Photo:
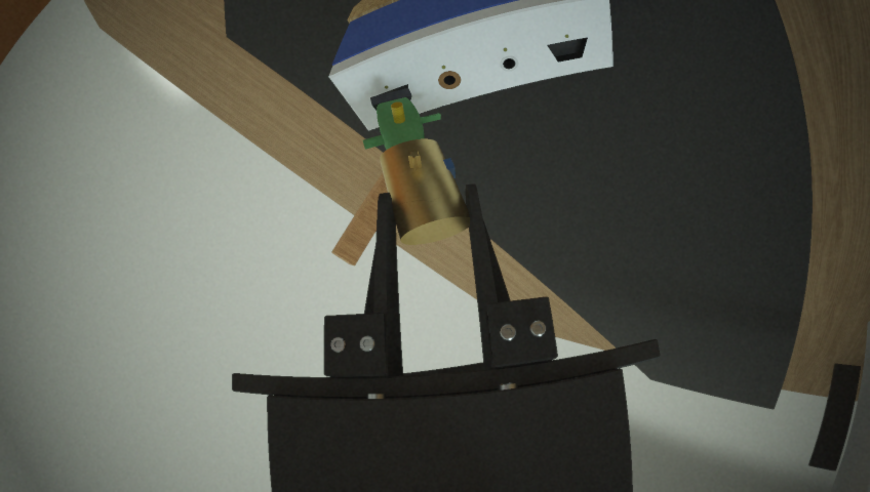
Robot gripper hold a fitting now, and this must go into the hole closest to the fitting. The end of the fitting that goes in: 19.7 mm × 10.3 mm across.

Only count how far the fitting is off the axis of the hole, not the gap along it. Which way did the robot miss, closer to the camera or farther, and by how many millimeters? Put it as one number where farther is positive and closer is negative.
-2.0 mm

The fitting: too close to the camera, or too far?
Too close

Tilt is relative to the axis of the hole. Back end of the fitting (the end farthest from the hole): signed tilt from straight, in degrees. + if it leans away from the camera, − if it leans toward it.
-8°

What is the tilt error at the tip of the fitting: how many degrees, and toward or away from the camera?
8° away from the camera

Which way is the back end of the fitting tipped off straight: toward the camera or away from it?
The back end is tipped toward the camera.

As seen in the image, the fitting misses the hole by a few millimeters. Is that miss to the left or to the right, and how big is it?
To the left, 1.4 mm

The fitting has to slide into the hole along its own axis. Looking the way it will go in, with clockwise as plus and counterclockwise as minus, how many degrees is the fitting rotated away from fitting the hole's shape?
+17°

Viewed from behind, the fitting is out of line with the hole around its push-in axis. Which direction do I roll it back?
Counterclockwise

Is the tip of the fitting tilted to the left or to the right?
The tip is tilted to the left.

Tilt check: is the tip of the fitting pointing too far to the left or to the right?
left

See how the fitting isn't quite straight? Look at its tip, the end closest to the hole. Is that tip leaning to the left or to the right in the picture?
Left
